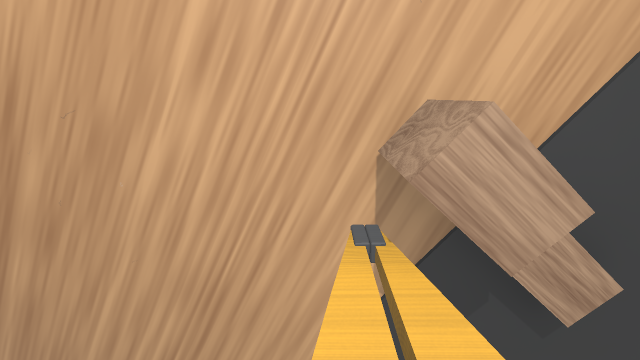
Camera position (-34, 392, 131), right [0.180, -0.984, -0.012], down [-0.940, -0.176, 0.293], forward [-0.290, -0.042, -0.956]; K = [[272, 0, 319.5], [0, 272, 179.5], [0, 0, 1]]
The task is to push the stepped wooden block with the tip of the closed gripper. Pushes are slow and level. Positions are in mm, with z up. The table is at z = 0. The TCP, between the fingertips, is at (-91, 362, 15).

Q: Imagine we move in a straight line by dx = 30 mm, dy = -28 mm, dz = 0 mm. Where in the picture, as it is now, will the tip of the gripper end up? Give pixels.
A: (440, 183)

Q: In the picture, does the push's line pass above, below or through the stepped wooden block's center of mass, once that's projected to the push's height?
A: Above it

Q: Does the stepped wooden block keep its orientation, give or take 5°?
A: No
